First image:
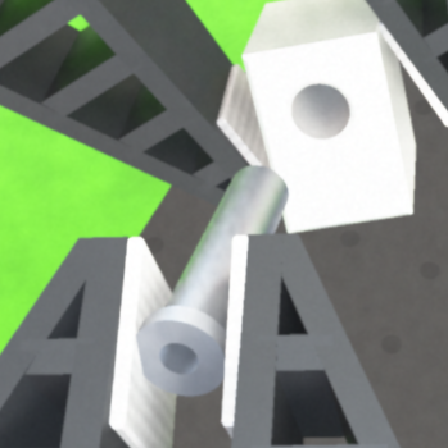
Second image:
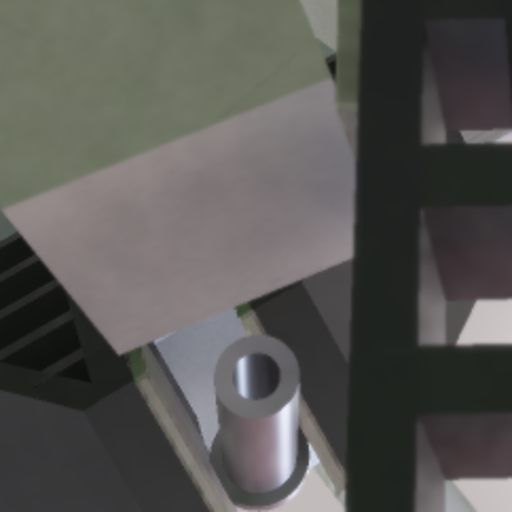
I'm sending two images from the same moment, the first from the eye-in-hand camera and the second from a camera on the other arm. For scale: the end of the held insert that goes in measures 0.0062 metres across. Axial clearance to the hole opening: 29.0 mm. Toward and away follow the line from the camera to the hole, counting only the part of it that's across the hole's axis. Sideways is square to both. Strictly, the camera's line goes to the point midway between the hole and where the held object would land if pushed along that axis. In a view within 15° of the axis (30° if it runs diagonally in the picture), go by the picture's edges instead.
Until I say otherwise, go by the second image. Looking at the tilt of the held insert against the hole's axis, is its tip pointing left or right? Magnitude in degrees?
7 degrees right

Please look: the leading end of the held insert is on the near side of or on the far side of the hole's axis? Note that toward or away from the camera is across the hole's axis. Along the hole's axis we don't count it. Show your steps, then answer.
The second image: tip at [256, 376], hole at [204, 176]
The first image: tip at [260, 190], hole at [320, 113]
Let g be the gap along the axis, d the offset away from the second image's camera, and s the offset to the right in the second image
s ≈ -3.6 mm
In the second image it looks 14.6 mm out along the axis: 0.43 g - 0.9 d - 0.03 s = 14.6
In the first image it looks 9.3 mm out along the axis: 0.36 g + 0.9 d - 0.25 s = 9.3
Solving: g = 29.0 mm, d = -2.3 mm
=> near side

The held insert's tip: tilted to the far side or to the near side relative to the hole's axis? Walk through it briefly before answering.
Tip at [256, 376]
20 mm back along its center line: [259, 439]
If it were straight, that would be at [301, 446]
The difference has a component of 27.5 px to the far side
At about 11.78 px/mm, that's 27.5 / 11.78 = 2.3 mm
Its rear end leans asin(2.3 / 20) = 7° that way, so its tip points to the near side
=> near side
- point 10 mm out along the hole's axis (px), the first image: [312, 143]
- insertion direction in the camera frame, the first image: [0.01, -0.47, 0.88]
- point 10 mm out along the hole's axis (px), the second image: [235, 233]
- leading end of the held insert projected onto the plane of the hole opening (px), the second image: [169, 238]
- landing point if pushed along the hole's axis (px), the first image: [290, 96]

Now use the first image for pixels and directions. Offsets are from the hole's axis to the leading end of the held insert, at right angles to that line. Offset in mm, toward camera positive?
1.2 mm

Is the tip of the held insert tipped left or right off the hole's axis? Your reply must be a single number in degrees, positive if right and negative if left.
+5
